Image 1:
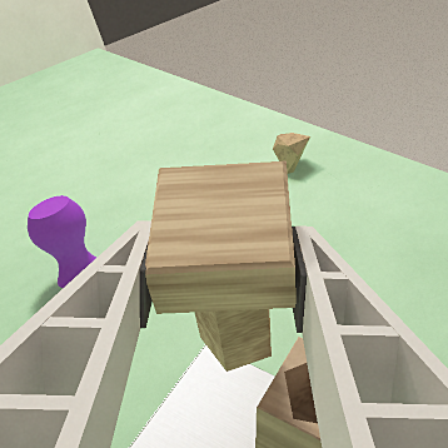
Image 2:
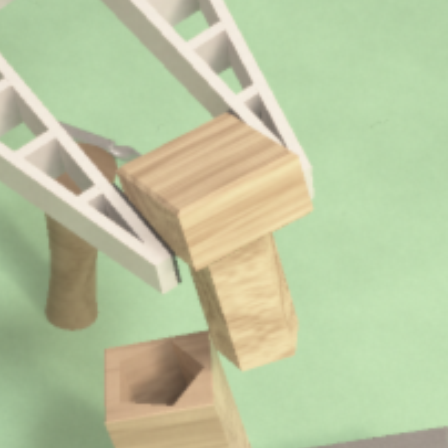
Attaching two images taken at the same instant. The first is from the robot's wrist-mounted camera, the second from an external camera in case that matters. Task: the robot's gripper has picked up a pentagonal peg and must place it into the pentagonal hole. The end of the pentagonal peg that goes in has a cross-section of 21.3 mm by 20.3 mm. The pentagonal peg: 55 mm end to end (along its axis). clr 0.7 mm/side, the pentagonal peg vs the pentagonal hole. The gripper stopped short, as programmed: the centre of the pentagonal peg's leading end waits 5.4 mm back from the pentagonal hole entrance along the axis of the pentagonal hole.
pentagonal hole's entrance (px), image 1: (323, 390)
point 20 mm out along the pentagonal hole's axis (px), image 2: (136, 321)
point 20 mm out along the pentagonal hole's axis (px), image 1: (330, 344)
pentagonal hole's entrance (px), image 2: (157, 375)
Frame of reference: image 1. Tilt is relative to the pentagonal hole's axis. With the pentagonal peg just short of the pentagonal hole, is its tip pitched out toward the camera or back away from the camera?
Back away from the camera
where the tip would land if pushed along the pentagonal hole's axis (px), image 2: (264, 357)
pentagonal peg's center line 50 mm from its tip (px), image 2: (208, 176)
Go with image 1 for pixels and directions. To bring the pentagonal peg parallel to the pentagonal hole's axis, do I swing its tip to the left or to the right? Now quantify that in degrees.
left, 3 degrees
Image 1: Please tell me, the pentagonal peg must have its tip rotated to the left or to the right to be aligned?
To the left.
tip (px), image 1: (239, 336)
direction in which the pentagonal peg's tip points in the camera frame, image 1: [0.07, 0.73, 0.68]
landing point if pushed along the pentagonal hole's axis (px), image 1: (239, 348)
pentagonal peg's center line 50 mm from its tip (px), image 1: (222, 224)
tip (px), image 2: (259, 343)
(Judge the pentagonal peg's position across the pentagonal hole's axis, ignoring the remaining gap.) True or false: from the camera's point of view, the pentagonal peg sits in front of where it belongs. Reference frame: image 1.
False
